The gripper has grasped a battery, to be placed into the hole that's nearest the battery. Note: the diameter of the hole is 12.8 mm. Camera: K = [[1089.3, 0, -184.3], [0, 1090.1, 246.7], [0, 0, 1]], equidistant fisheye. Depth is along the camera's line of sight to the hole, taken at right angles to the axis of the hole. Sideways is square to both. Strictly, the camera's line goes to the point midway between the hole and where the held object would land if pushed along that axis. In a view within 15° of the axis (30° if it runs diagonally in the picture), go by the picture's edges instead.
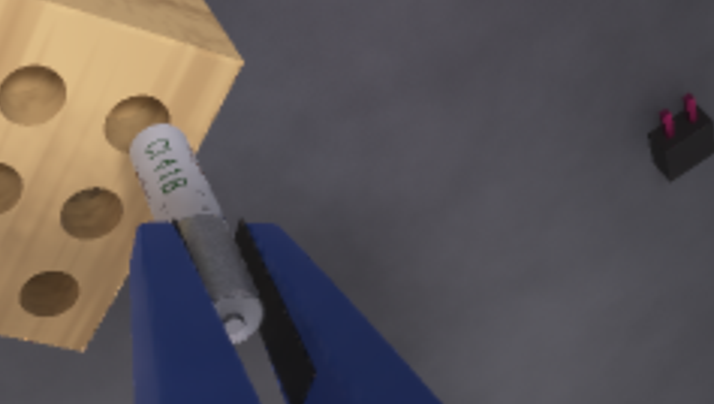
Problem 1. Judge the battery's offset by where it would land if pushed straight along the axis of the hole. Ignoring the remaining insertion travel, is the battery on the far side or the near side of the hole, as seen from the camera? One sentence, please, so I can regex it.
It is on the near side.

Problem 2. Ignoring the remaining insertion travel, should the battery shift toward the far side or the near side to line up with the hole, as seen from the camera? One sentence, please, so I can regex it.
It should shift toward the far side.

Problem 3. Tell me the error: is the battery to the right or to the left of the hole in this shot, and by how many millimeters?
To the right, 2 millimeters

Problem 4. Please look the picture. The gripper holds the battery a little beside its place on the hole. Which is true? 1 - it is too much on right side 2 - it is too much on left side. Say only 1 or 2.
1
